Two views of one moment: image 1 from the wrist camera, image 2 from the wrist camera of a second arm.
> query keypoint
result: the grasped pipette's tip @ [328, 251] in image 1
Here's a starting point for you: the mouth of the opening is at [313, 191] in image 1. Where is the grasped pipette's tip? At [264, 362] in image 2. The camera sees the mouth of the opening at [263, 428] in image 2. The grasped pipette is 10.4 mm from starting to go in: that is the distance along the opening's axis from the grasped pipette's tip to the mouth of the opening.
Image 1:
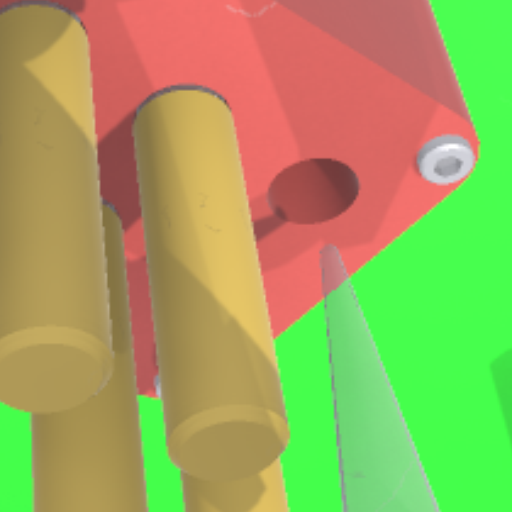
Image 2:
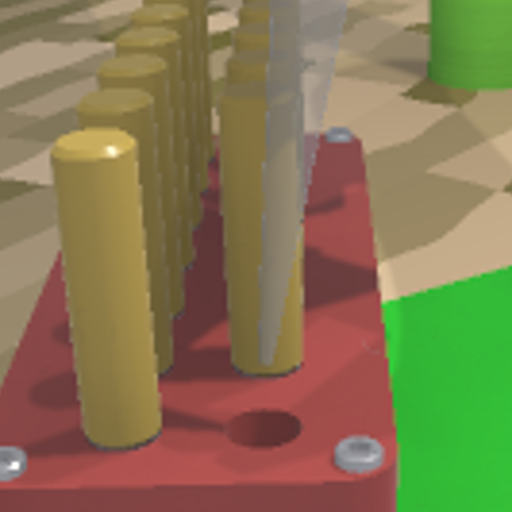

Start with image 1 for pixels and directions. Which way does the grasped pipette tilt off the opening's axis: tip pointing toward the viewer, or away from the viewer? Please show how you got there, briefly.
Tip at [328, 251]
30 mm back along its center line: [370, 428]
If it were straight, that would be at [380, 475]
The difference has a component of 40.8 px toward the viewer
At about 5.8 px/mm, that's 40.8 / 5.8 = 7.0 mm
Its tail end leans asin(7.0 / 30) = 13° that way, so its tip points away from the viewer
Answer: Away

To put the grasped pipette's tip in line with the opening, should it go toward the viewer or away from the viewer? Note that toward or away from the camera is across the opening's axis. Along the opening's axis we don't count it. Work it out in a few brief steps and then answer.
Image 1: tip at [328, 251], opening at [313, 191]
Image 2: tip at [264, 362], opening at [263, 428]
Let g be the gap along the axis, d the offset away from image 1's camera, and s the offset to the right in image 1
s ≈ 0.2 mm
In image 1 it looks 7.0 mm out along the axis: 0.73 g + 0.69 d = 7.0
In image 2 it looks 9.2 mm out along the axis: 0.86 g - 0.38 d - 0.34 s = 9.2
Solving: g = 10.4 mm, d = -0.9 mm
Answer: Away
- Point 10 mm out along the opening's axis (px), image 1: [327, 253]
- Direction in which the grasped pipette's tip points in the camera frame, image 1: [-0.10, -0.48, 0.87]
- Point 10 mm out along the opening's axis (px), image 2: [260, 366]
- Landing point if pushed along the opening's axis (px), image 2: [267, 426]
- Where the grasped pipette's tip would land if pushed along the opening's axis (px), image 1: [314, 187]
